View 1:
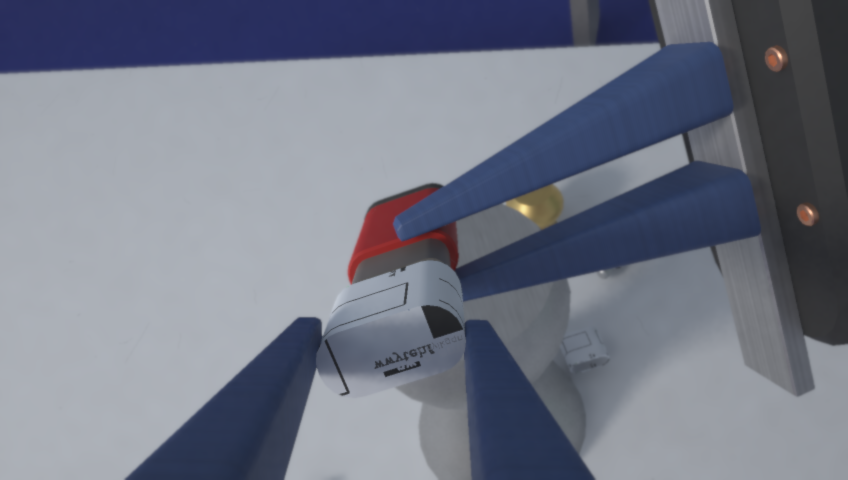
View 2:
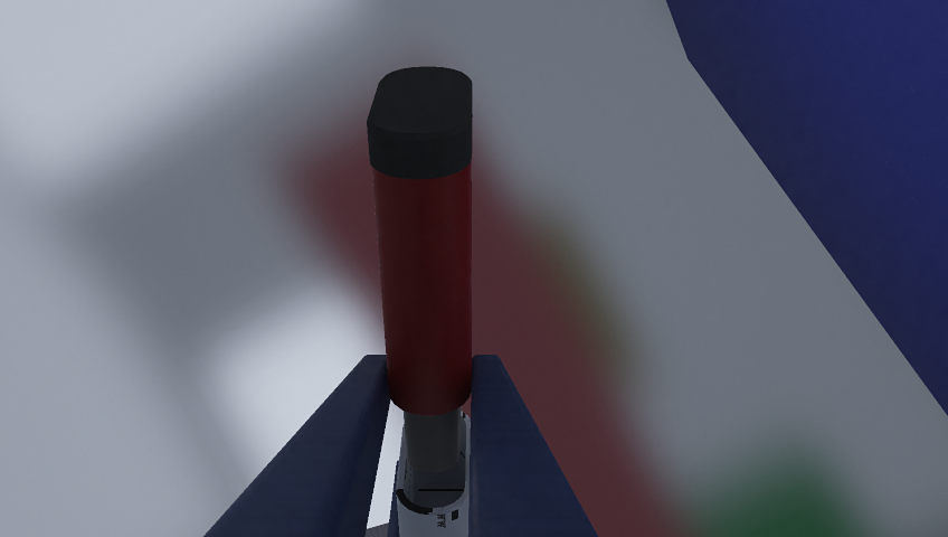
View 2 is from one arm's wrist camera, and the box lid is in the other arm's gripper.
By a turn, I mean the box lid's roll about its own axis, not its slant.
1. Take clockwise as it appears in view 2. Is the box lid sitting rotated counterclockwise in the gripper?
No
